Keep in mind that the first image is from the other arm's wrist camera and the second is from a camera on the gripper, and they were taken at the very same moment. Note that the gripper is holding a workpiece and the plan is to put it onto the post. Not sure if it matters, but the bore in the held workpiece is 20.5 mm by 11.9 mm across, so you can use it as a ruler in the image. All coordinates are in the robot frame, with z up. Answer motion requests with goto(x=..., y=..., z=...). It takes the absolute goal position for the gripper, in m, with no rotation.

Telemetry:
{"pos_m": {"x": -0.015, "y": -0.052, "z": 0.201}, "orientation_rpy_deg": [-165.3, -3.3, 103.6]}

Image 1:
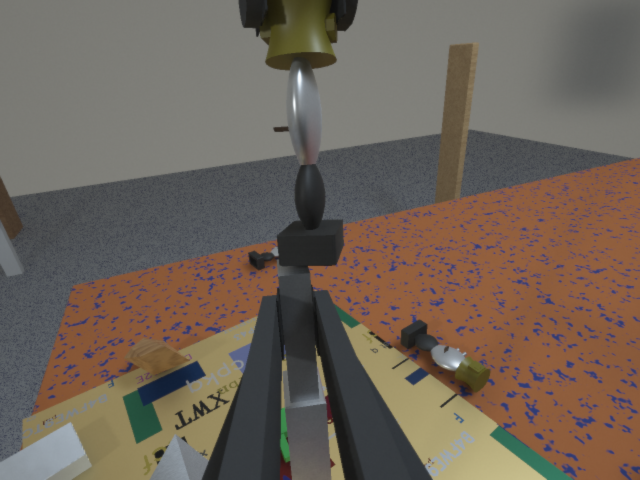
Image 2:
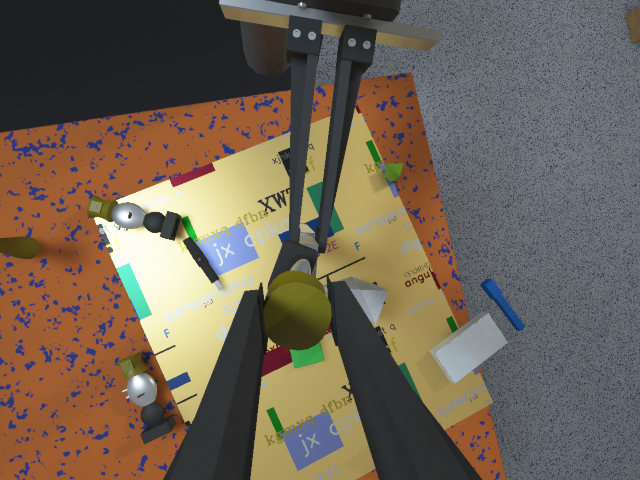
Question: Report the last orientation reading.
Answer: [-165.3, -3.3, 103.6]

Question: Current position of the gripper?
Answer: {"x": -0.015, "y": -0.052, "z": 0.201}
